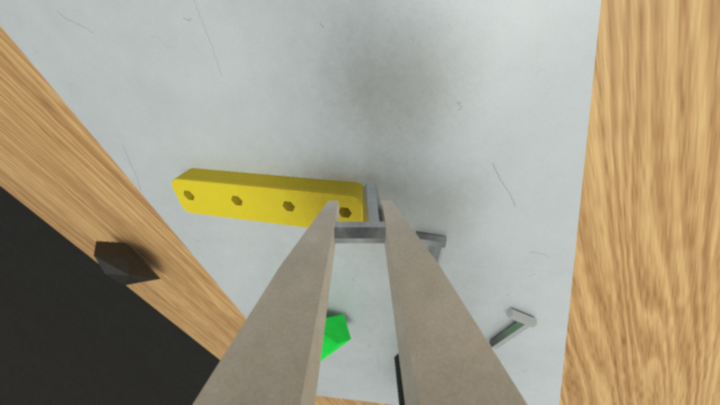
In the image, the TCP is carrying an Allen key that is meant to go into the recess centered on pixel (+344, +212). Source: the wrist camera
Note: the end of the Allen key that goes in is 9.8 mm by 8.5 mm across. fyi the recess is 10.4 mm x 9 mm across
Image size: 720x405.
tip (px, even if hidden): (370, 188)
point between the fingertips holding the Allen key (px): (360, 207)
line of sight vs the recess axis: 40°
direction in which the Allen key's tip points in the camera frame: [0.00, -0.44, 0.90]
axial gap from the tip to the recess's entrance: 8.3 mm
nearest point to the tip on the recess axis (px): (341, 219)
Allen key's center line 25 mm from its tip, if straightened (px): (361, 212)
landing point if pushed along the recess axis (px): (372, 182)

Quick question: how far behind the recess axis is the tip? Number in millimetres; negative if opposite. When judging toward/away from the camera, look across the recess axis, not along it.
-32.6

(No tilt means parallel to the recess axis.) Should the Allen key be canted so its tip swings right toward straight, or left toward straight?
Right

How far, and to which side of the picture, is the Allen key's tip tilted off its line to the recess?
9° to the left

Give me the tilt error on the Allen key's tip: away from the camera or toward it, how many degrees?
Away from the camera, 13°
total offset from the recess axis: 34.0 mm
